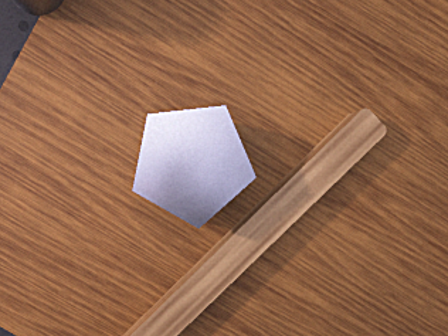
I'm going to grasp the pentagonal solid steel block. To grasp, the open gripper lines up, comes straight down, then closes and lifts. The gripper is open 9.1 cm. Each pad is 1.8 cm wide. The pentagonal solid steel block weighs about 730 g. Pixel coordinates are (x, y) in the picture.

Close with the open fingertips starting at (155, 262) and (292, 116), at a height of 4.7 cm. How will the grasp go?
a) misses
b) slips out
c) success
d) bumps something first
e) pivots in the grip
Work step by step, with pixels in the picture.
Way in: clear.
Between the pads: nothing. They close 0.7 cm short of it.
Answer: a
